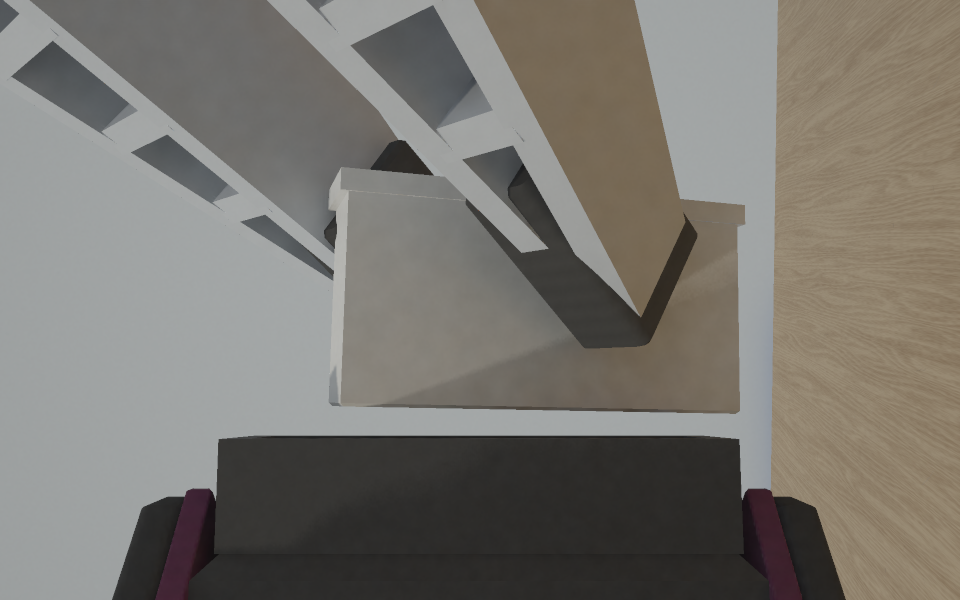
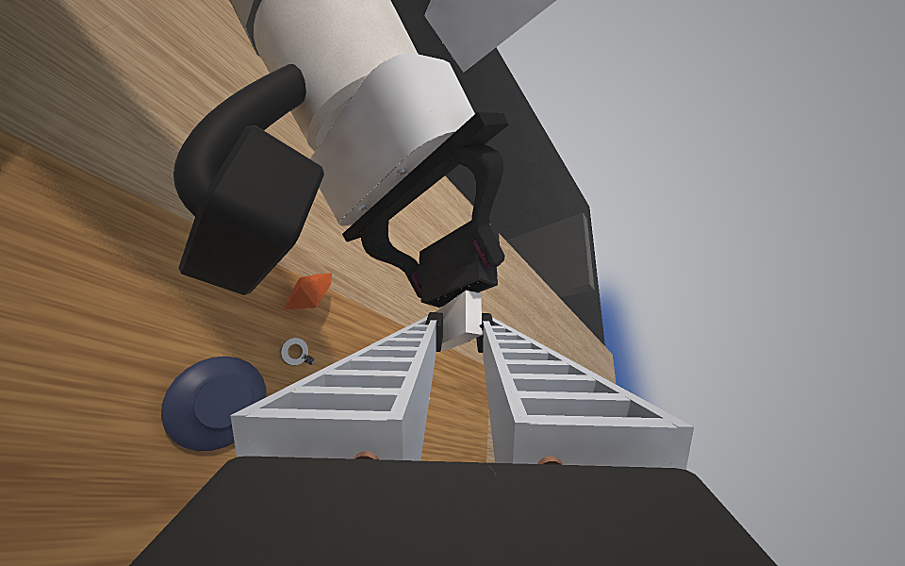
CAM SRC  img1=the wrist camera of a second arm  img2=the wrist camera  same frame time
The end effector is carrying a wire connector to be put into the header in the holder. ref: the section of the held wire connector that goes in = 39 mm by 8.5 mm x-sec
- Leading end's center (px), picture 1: [537, 409]
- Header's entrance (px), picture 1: [478, 437]
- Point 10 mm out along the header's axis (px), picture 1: [478, 327]
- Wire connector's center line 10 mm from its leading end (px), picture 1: [538, 306]
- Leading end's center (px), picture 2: [455, 303]
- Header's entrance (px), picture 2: [456, 294]
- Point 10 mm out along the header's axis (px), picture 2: [457, 312]
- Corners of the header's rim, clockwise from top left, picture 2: [426, 302], [478, 280], [491, 285], [438, 305]
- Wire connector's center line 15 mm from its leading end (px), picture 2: [455, 331]
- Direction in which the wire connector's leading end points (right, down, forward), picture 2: [0.02, -0.92, 0.40]
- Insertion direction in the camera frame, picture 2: [0.00, -0.91, 0.41]
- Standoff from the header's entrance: 2.5 mm
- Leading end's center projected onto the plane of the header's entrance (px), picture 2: [455, 299]
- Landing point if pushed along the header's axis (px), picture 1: [537, 435]

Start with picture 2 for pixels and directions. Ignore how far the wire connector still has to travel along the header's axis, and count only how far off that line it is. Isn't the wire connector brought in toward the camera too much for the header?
No

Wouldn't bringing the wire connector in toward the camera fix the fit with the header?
Yes

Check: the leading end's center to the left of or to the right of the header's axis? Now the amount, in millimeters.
0.7 mm left

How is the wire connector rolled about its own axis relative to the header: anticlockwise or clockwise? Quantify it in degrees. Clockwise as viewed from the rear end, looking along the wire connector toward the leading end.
16 degrees anticlockwise

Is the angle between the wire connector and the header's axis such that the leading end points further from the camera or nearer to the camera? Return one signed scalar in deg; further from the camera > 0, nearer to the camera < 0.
0

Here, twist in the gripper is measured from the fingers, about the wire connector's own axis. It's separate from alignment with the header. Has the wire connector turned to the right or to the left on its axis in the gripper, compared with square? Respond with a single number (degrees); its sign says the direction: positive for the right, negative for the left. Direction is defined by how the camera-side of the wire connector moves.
27

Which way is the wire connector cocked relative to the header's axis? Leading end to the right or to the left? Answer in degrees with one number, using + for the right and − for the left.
1

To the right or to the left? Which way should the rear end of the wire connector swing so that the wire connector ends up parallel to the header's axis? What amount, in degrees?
1 degree right

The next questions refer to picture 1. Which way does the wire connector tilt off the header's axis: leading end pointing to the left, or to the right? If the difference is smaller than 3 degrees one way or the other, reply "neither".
neither

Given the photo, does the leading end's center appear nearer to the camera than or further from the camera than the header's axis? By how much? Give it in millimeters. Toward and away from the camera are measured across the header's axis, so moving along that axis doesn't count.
4.5 mm further

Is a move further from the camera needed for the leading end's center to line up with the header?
No

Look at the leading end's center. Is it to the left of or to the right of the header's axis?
Right

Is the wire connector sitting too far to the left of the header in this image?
No
